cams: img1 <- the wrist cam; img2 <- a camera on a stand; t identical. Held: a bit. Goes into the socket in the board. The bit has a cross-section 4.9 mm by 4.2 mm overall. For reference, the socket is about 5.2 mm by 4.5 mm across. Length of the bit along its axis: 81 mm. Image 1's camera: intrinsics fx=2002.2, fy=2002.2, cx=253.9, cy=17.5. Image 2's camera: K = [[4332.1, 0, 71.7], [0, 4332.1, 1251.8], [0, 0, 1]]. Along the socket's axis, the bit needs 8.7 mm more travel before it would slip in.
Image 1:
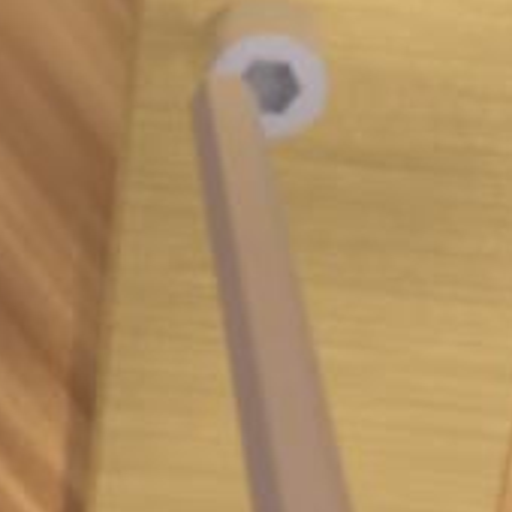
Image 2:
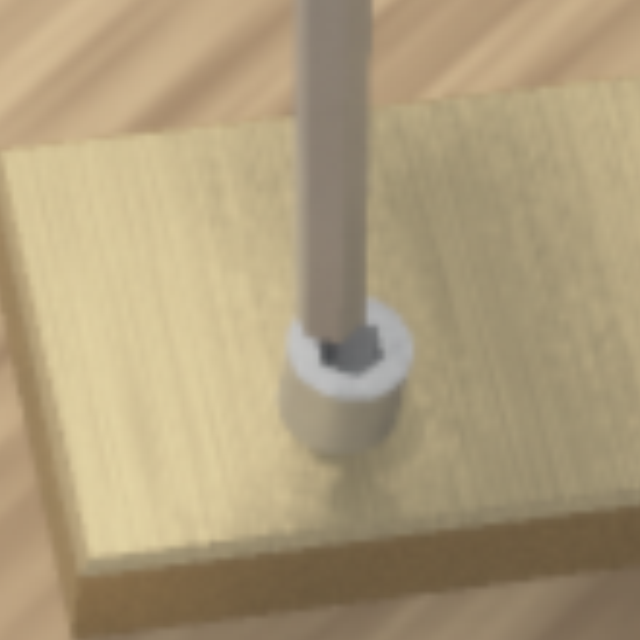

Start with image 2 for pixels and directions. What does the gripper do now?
Swing the bit's rear end 7° to the right and 4° toward the viewer, pivoting on its tip. Roll it 6° clockwise, as seen from its rear end. Shift the bit 1.7 mm to the right and 4.4 mm away from the viewer. Then guide it straight in.
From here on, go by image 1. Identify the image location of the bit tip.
(222, 100)
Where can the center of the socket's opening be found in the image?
(268, 86)
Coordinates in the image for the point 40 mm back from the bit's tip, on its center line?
(283, 412)
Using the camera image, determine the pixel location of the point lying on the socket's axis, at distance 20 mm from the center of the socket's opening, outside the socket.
(265, 229)
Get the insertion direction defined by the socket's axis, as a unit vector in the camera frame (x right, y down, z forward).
[0.02, -0.44, 0.90]
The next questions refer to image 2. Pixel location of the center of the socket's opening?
(349, 346)
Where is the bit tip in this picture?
(329, 319)
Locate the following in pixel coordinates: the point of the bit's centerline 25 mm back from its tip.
(332, 55)
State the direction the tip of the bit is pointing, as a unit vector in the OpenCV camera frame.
[0.05, 0.47, 0.88]
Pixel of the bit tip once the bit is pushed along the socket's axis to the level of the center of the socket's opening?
(315, 393)
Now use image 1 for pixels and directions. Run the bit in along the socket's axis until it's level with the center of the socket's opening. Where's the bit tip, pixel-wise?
(226, 44)
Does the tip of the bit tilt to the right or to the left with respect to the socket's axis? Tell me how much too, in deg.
left, 6°
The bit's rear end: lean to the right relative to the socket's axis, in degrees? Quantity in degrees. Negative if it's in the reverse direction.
6
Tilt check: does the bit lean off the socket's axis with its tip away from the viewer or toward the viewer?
away
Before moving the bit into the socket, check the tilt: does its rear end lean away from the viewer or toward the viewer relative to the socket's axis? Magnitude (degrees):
toward, 5°
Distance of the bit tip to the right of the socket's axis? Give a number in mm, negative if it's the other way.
-3.2
